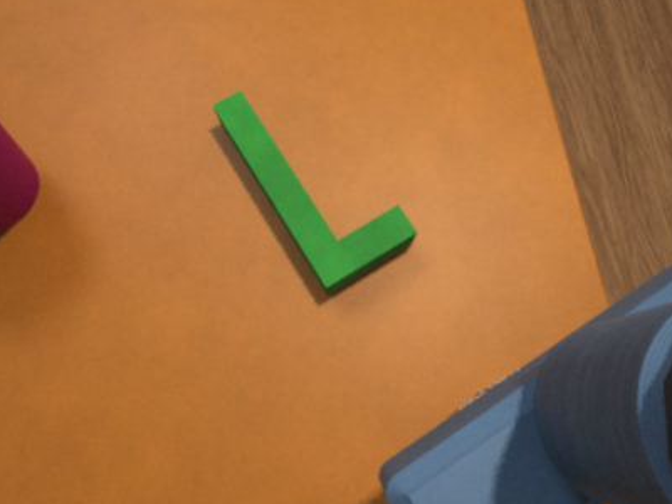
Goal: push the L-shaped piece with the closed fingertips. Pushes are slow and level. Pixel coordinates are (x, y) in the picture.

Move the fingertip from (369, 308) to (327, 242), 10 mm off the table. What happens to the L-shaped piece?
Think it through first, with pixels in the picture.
In the picture, it goes mostly up.
The center of mass is at (305, 203).
The push's line passes through the center of mass.
Pushing up, through the center of mass, slides it with almost no turn.
Answer: It slides along with almost no turn.
